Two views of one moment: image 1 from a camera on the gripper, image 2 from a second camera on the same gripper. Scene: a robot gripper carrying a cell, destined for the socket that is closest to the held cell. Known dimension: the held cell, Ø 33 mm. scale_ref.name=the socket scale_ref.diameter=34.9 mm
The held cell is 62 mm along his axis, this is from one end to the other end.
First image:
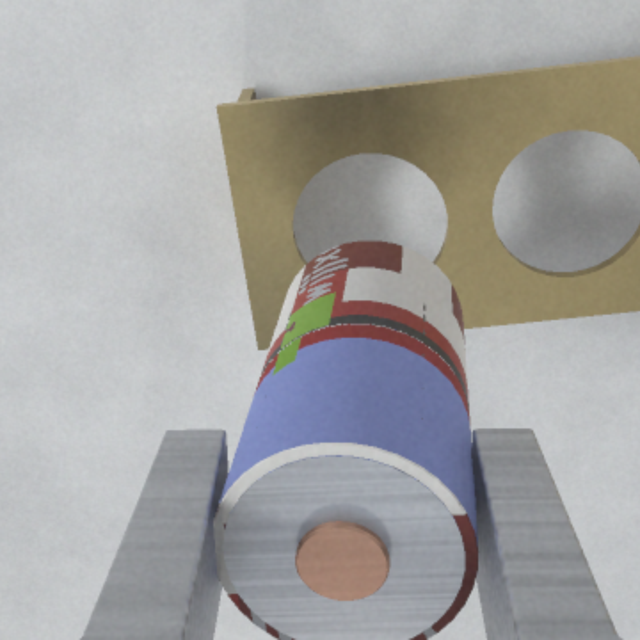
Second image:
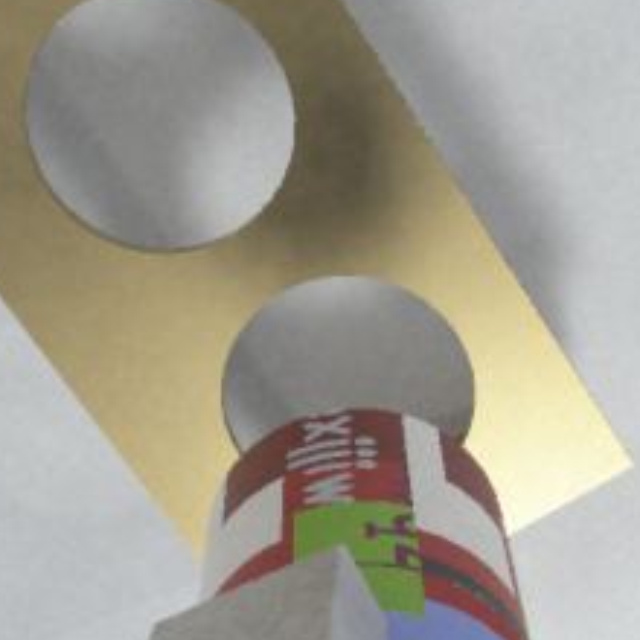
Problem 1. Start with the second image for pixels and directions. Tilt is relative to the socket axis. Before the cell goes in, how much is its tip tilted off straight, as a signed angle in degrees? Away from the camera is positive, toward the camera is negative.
-4°
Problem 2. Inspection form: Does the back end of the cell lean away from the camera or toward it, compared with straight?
The back end leans 4° away from the camera.
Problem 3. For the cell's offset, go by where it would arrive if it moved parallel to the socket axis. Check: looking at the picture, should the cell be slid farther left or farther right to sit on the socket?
Farther left
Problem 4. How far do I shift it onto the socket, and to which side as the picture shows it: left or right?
1.6 mm to the left
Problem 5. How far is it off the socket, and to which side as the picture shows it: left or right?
1.6 mm to the right
